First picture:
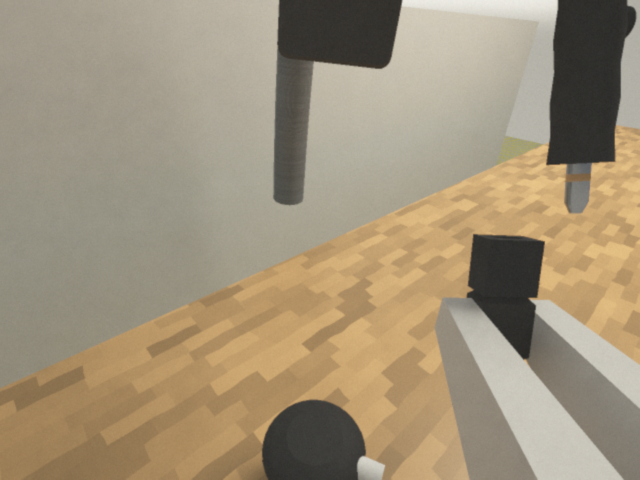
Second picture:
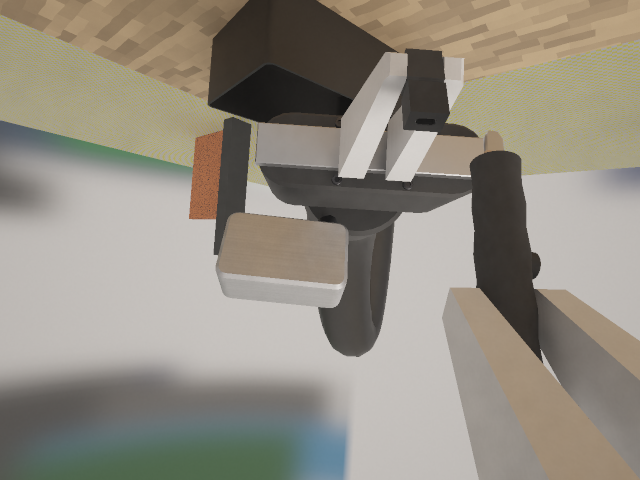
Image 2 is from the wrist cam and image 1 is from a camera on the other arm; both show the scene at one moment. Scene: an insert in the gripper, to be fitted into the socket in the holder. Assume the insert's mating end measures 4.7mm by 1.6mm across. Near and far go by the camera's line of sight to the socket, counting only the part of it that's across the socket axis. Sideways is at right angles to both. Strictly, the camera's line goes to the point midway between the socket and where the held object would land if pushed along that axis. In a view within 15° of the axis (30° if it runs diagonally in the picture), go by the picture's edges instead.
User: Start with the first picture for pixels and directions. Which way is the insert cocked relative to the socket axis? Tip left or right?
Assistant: right
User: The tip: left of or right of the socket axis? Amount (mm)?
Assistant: 10.6 mm right
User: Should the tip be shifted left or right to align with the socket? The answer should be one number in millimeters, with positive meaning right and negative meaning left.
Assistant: -10.6
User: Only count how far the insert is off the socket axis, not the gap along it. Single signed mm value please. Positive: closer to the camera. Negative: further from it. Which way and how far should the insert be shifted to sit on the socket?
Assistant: 11.3
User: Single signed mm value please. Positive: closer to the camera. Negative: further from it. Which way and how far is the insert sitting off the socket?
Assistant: -11.3
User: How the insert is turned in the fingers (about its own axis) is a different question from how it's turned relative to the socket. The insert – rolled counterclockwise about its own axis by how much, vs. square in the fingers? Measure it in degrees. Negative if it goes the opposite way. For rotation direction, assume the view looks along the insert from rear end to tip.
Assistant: 0
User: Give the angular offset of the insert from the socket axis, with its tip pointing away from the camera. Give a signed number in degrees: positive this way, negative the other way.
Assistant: 3
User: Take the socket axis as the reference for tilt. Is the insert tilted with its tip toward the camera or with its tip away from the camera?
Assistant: It's tilted 3° with its tip away from the camera.
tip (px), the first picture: (575, 213)
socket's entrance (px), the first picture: (507, 237)
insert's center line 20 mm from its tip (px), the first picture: (583, 107)
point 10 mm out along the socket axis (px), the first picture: (514, 184)
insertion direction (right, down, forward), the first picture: [-0.04, 0.99, 0.16]
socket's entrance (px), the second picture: (425, 122)
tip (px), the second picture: (492, 132)
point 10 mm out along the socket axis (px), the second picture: (429, 153)
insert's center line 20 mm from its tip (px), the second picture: (497, 202)
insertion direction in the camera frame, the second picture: [0.04, -0.91, 0.40]
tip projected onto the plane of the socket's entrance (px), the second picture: (489, 116)
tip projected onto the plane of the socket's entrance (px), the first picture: (571, 237)
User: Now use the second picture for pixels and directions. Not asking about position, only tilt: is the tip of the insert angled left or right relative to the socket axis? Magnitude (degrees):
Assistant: 5° right
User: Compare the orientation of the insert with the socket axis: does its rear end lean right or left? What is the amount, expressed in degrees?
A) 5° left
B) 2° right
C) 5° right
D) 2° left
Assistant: A
